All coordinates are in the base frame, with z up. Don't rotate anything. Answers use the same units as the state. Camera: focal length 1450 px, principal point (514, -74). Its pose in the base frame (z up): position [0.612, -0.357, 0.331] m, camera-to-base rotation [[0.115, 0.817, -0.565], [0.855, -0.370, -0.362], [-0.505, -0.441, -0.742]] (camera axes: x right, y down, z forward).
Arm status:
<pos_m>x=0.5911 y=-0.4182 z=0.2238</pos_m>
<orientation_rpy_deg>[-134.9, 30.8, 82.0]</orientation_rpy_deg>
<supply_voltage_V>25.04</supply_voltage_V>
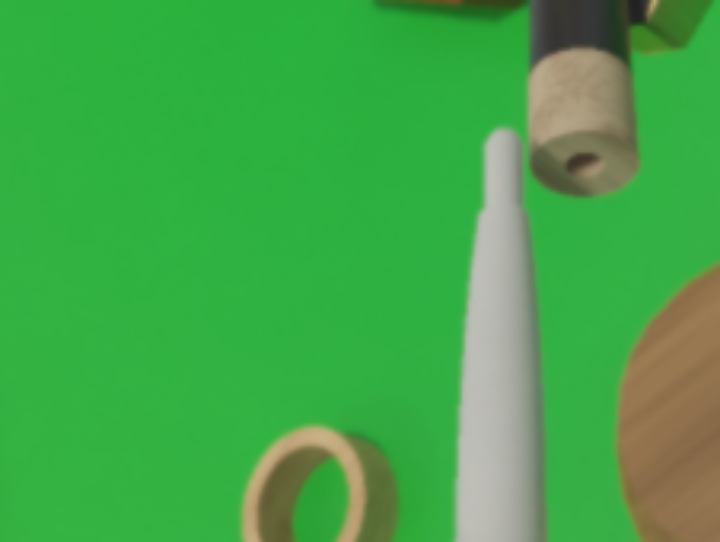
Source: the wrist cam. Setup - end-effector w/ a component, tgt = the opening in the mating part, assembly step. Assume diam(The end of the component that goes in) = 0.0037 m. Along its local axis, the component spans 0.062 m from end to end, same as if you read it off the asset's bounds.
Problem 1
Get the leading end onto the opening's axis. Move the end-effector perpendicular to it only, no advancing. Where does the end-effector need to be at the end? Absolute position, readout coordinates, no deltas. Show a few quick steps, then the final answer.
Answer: Now at x=0.5911 y=-0.4182 z=0.2238
Move by x=0.0019 y=0.0043 z=-0.0081
x: 0.5911 + 0.0019 = 0.5930
y: -0.4182 + 0.0043 = -0.4139
z: 0.2238 - 0.0081 = 0.2157
So: x=0.5930 y=-0.4139 z=0.2157
